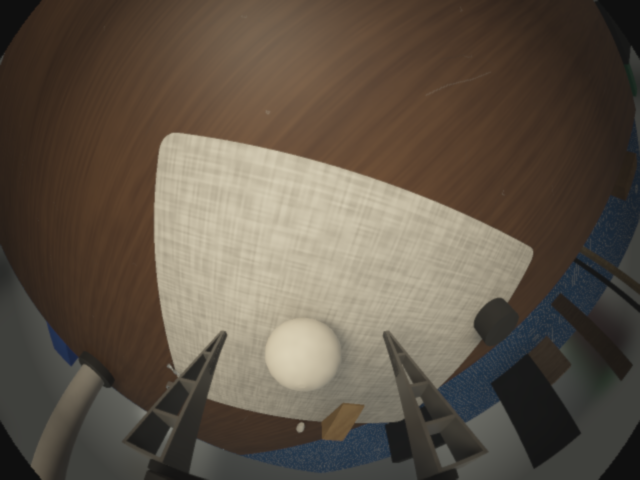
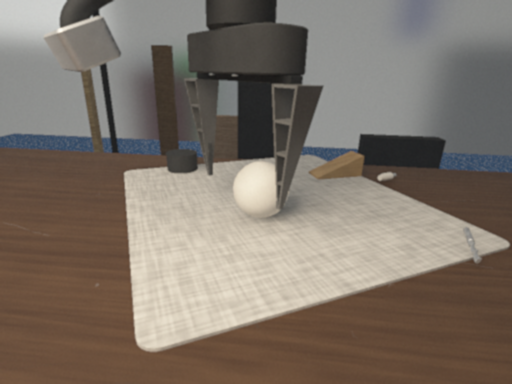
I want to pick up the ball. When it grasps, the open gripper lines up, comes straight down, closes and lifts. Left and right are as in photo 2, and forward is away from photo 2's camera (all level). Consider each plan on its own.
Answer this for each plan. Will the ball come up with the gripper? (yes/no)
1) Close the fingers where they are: no
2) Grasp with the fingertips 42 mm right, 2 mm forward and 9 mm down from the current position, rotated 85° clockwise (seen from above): no
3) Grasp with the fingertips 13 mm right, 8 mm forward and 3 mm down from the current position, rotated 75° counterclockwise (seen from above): yes
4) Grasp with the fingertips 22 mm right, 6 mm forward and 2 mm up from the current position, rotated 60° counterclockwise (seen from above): yes
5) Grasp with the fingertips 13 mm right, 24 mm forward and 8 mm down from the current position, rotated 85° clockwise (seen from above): yes
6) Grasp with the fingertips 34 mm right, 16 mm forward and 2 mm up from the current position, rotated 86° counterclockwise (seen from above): yes
